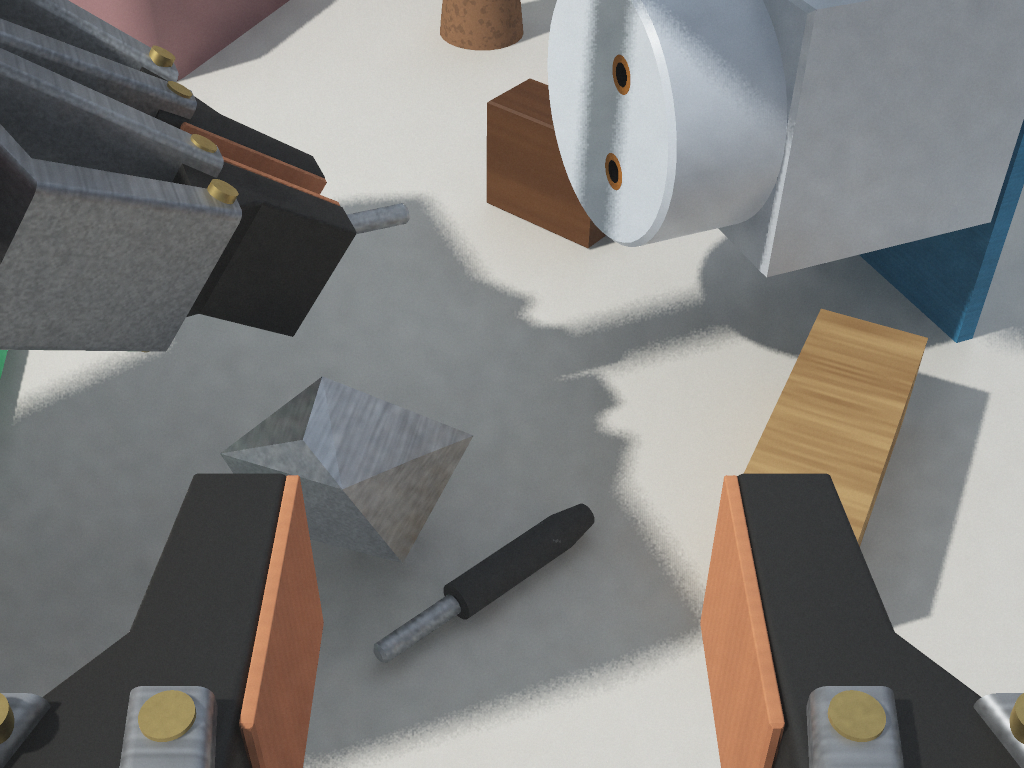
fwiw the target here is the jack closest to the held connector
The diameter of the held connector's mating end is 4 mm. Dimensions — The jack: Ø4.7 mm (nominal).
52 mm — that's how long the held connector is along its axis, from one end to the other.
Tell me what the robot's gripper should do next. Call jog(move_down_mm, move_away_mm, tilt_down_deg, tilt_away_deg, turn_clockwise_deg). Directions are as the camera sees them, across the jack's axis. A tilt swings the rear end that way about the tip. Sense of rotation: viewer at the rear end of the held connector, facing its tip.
jog(0.3, 0.2, 0, 0, 0)
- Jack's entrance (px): (613, 171)
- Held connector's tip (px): (407, 212)
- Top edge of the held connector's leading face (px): (405, 205)
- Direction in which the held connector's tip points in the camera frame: [0.92, -0.24, 0.30]
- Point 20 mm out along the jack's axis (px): (523, 190)
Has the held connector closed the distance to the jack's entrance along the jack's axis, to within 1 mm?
No
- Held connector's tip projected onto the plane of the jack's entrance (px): (613, 170)
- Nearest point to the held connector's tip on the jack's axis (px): (407, 214)
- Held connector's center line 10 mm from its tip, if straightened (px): (357, 223)
